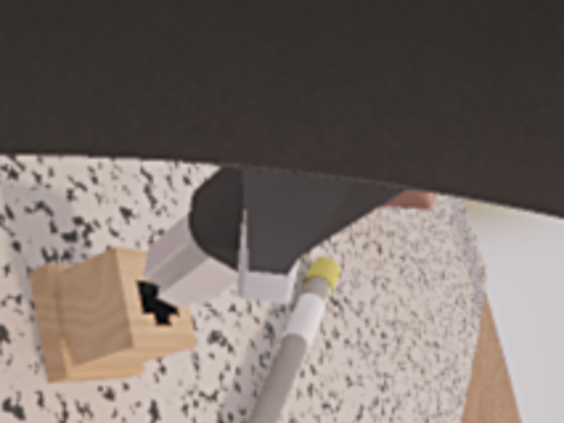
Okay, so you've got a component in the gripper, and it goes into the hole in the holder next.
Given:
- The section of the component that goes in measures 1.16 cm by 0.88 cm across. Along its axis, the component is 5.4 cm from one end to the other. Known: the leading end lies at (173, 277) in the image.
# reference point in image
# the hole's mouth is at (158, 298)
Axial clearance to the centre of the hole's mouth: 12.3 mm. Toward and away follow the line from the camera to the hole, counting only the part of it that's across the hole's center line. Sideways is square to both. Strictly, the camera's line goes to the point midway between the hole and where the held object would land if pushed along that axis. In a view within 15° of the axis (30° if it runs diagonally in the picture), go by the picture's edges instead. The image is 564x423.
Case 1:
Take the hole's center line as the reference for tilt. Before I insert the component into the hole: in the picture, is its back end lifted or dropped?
Lifted
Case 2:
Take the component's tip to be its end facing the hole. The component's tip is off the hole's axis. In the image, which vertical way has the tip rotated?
Down
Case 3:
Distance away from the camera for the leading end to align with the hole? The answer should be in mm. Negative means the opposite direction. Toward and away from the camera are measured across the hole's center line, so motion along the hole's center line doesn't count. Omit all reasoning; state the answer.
+11.0
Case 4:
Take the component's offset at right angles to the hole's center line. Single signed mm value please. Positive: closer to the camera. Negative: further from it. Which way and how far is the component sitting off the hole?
11.0
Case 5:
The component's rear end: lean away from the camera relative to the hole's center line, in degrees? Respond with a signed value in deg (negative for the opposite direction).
-12
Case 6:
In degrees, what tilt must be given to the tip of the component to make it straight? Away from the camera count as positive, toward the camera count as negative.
-12°
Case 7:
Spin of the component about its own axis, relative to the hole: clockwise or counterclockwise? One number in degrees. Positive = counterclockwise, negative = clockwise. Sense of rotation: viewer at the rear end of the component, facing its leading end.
-29
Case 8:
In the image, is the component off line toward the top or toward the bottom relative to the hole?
Toward the top
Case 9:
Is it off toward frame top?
Yes
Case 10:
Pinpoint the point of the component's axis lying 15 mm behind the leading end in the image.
(230, 234)
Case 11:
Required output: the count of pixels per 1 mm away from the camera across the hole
3.0
